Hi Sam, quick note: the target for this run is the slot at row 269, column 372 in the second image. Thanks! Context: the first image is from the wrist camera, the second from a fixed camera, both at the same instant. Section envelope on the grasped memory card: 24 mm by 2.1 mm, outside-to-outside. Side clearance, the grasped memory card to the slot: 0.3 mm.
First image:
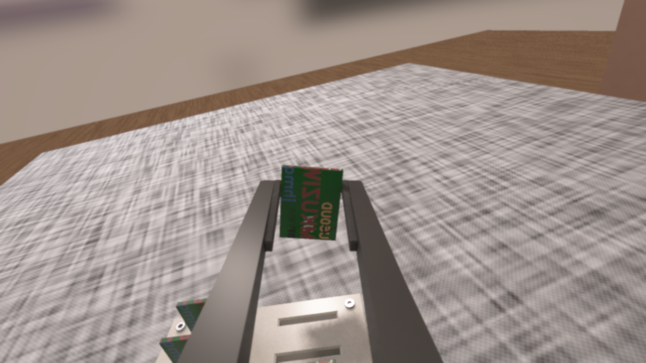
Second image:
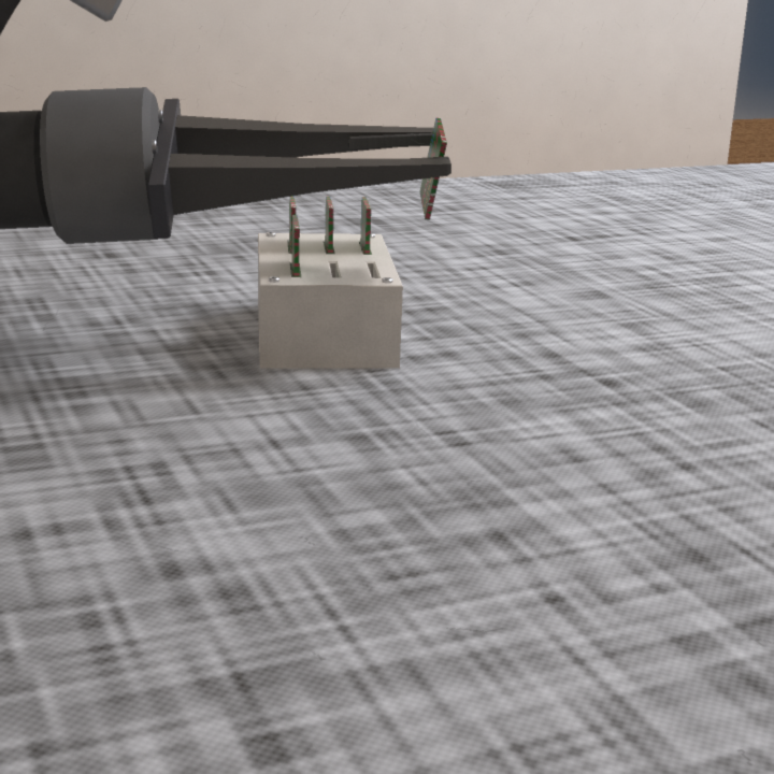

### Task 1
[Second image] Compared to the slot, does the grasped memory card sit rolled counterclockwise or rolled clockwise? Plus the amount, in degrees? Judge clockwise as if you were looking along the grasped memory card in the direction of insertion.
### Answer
clockwise, 1°
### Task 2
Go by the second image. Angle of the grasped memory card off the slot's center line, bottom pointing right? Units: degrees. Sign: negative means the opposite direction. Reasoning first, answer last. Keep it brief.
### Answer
Bottom at [424, 206]
30 mm back along its center line: [440, 134]
If it were straight, that would be at [428, 128]
The difference has a component of 12.1 px right
At about 2.63 px/mm, that's 12.1 / 2.63 = 4.6 mm
Its top leans asin(4.6 / 30) = 9° that way, so its bottom points left
Answer: -9
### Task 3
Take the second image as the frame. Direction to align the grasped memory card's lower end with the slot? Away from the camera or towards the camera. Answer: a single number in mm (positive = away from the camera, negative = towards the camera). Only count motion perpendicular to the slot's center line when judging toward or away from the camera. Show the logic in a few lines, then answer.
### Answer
The second image: bottom at [424, 206], slot at [372, 269]
The first image: bottom at [307, 238], slot at [307, 318]
Let g be the gap along the axis, d the offset away from the second image's camera, and s the offset to the right in the second image
s ≈ 19.5 mm
In the second image it looks 25.4 mm out along the axis: 0.97 g + 0.25 d = 25.4
In the first image it looks 9.2 mm across the axis (right is positive): -0.94 d + 0.35 s = 9.2
Solving: g = 26.8 mm, d = -2.5 mm
Answer: 2.5
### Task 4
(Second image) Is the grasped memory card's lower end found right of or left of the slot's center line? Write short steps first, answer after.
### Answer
Bottom at [424, 206], slot at [372, 269]
Gap along the axis ≈ 27.0 mm
Pushed straight in, it lands at [421, 273]
Its miss has a component of 48.8 px right
Scale that way ≈ 2.51 px/mm
Offset = 48.8 / 2.51 = 19.4 mm
Answer: right
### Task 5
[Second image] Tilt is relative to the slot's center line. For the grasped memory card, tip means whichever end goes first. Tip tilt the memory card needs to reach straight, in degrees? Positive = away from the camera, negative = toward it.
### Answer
-13°
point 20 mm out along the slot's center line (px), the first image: [298, 285]
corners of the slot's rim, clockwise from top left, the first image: [279, 319], [336, 311], [337, 317], [278, 325]
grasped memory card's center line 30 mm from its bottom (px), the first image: [312, 172]
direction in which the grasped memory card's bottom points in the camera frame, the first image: [-0.08, 0.92, 0.38]
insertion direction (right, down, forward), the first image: [0.16, 0.85, 0.50]
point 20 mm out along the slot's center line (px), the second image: [374, 220]
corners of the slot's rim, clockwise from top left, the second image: [366, 261], [373, 261], [379, 277], [372, 277]
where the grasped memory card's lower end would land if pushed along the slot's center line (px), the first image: [318, 282]
